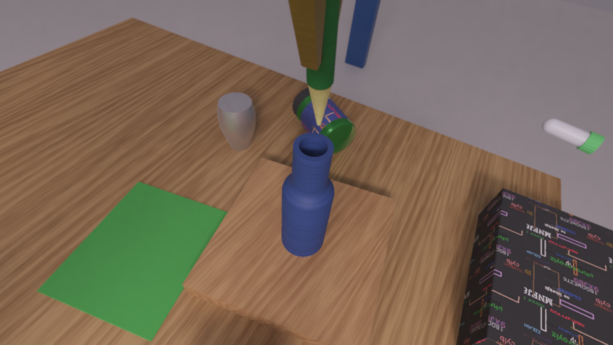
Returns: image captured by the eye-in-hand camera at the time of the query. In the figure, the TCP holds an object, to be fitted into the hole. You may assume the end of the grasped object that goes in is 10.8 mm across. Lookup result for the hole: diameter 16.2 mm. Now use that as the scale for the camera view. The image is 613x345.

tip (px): (318, 123)
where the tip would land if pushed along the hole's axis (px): (315, 147)
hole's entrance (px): (313, 146)
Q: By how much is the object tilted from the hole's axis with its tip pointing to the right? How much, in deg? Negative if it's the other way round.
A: 4
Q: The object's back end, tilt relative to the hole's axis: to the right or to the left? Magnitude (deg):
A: 4 deg left
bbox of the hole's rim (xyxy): [298, 136, 327, 157]
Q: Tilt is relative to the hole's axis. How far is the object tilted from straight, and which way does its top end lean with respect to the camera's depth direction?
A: 11 degrees, top end toward the camera
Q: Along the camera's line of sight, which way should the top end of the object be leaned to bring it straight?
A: Away from the camera
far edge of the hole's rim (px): (314, 136)
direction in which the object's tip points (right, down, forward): [0.02, 0.51, 0.86]
